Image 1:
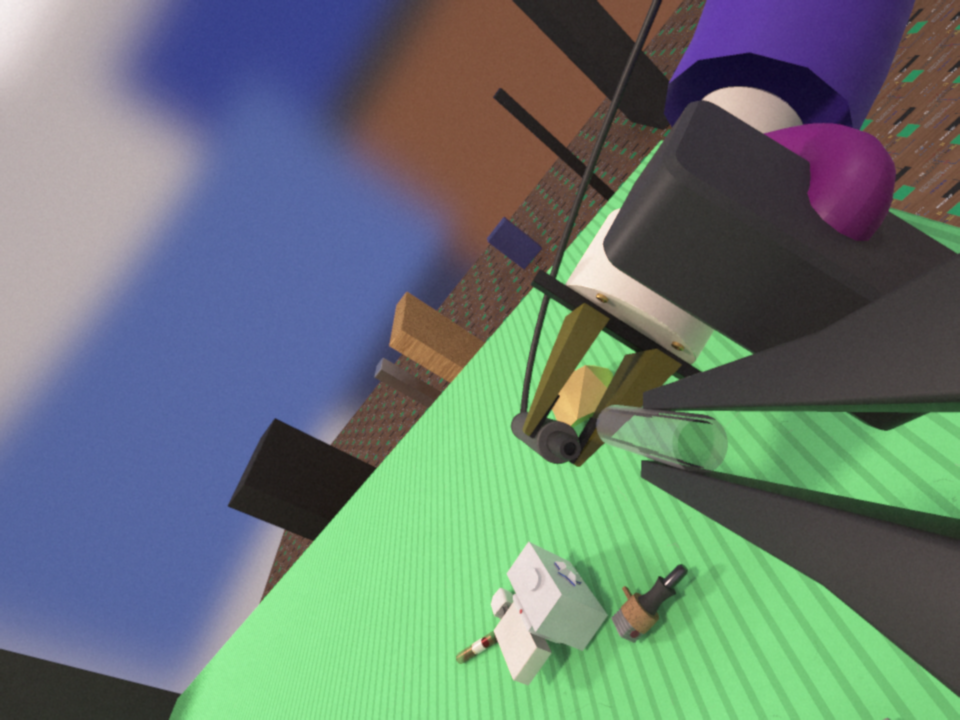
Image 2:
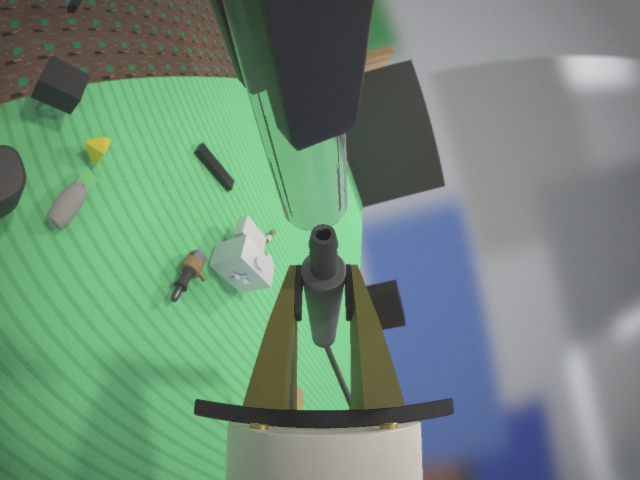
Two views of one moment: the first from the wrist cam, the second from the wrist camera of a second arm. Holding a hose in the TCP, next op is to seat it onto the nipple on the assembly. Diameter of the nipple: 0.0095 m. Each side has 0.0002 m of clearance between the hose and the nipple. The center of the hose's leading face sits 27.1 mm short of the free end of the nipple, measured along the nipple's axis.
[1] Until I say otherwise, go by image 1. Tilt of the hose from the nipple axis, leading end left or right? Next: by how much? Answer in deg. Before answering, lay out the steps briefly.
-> Leading end at (616, 425)
30 mm back along its center line: (664, 436)
If it were straight, that would be at (655, 433)
The difference has a component of 9.7 px right
At about 4.13 px/mm, that's 9.7 / 4.13 = 2.3 mm
Its back end leans asin(2.3 / 30) = 4° that way, so its leading end points left
=> Left, 4°

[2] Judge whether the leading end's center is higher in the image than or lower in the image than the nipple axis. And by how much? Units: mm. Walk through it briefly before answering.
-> Leading end at (616, 425), nipple at (570, 448)
Gap along the axis ≈ 27.1 mm
Pushed straight on, it lands at (592, 420)
Its miss has a component of 27.9 px up in the image
Scale that way ≈ 2.87 px/mm
Offset = 27.9 / 2.87 = 9.7 mm
=> Higher, 9.7 mm
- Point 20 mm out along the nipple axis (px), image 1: (584, 455)
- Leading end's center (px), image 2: (315, 205)
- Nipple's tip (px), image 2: (323, 233)
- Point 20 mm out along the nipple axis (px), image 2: (323, 185)
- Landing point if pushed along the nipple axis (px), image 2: (318, 271)

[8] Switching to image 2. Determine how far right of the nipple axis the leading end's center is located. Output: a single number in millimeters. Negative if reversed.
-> -1.8

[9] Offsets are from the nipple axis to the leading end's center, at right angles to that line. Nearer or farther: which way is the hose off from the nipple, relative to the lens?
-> Nearer

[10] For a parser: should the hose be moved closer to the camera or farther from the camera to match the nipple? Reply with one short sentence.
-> It should be moved farther from the camera.
